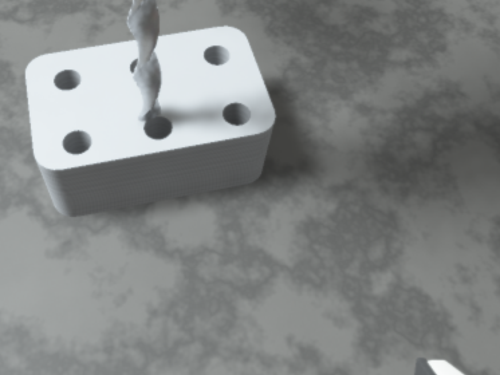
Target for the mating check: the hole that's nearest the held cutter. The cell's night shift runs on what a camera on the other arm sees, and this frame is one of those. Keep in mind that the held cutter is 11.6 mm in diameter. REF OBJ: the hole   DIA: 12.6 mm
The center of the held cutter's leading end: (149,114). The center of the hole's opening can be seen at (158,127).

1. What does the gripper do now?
Shift the held cutter 3.3 mm to the right and 6.0 mm toward the viewer. Then push it straight in.
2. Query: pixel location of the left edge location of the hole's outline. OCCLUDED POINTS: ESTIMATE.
(143,128)
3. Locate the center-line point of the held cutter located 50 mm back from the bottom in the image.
(143,30)
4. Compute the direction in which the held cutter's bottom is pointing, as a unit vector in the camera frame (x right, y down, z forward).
[0.00, 0.51, 0.86]
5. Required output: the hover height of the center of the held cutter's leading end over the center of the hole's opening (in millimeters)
2.1 mm
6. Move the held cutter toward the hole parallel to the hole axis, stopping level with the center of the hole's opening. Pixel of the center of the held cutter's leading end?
(149,117)
